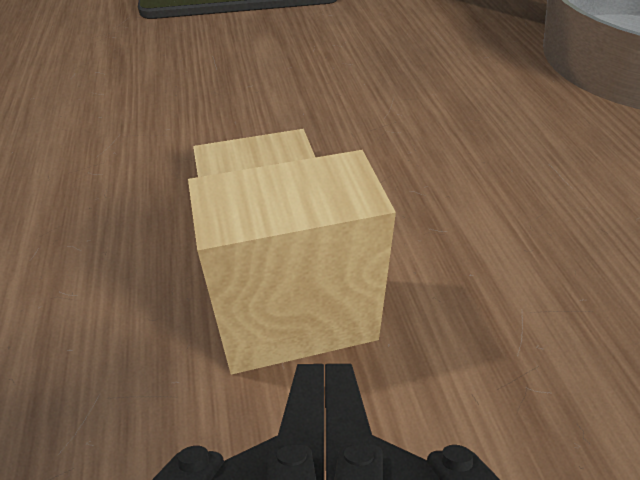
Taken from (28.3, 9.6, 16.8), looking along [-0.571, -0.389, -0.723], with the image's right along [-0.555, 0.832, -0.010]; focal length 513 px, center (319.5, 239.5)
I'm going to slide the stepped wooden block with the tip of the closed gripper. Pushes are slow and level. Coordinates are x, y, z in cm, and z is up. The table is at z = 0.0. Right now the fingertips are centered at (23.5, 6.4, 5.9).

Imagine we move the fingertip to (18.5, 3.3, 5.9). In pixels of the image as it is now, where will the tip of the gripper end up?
(327, 212)

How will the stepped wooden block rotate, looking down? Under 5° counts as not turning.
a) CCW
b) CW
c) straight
a

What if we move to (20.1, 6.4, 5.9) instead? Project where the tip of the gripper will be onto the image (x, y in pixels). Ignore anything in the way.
(393, 290)

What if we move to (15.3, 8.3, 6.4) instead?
(527, 202)
